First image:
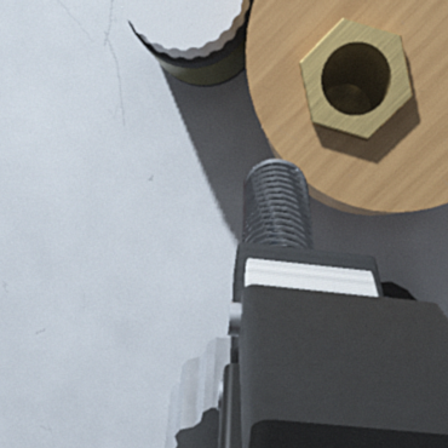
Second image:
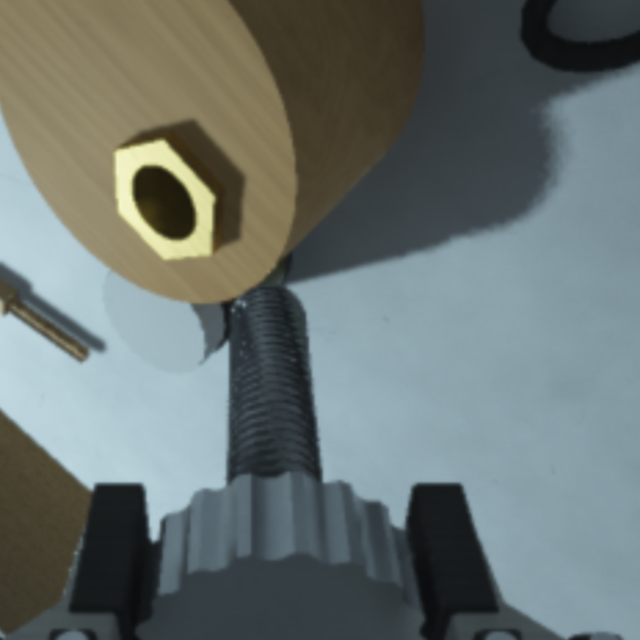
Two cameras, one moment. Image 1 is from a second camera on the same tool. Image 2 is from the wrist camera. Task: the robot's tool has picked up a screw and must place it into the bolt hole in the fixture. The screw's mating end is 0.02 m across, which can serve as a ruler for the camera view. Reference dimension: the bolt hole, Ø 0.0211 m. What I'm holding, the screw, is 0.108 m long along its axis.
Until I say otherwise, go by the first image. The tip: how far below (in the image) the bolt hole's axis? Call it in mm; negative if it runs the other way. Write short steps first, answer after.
Tip at (275,187), bolt hole at (356,79)
Gap along the axis ≈ 6.1 mm
Pushed straight in, it lands at (276,188)
Its miss has a component of 108.4 px down in the image
Scale that way ≈ 3.41 px/mm
Offset = 108.4 / 3.41 = 31.8 mm
=> 31.8
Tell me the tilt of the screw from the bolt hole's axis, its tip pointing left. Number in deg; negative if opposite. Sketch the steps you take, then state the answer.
Tip at (275,187)
20 mm back along its center line: (277,223)
If it were straight, that would be at (272,183)
The difference has a component of 4.1 px right
At about 3.58 px/mm, that's 4.1 / 3.58 = 1.1 mm
Its tail end leans asin(1.1 / 20) = 3° that way, so its tip points left
=> 3
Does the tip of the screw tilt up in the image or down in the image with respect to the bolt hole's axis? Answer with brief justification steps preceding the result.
Tip at (275,187)
20 mm back along its center line: (277,223)
If it were straight, that would be at (272,183)
The difference has a component of 39.9 px down in the image
At about 3.68 px/mm, that's 39.9 / 3.68 = 10.8 mm
Its tail end leans asin(10.8 / 20) = 33° that way, so its tip points up in the image
=> up
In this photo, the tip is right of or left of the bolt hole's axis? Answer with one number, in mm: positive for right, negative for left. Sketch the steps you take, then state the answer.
Tip at (275,187), bolt hole at (356,79)
Gap along the axis ≈ 6.1 mm
Pushed straight in, it lands at (276,188)
Its miss has a component of 77.9 px left
Scale that way ≈ 3.28 px/mm
Offset = 77.9 / 3.28 = 23.8 mm
=> -23.8
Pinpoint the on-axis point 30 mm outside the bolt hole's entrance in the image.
(364,55)
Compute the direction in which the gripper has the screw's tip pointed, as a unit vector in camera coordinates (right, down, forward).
[0.00, -0.70, 0.72]
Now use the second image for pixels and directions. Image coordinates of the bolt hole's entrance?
(163,203)
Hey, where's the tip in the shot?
(268,316)
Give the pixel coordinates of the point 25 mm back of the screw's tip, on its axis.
(270,370)
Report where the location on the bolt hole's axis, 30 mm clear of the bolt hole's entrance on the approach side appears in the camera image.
(91,263)
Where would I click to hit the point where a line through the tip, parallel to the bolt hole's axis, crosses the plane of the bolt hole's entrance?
(279,304)
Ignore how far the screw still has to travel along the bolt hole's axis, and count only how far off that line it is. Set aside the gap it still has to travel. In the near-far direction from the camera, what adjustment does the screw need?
Move it farther from the camera.
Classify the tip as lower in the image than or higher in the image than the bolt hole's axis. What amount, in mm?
38.7 mm lower
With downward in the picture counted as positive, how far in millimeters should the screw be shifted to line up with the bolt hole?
-38.7 mm
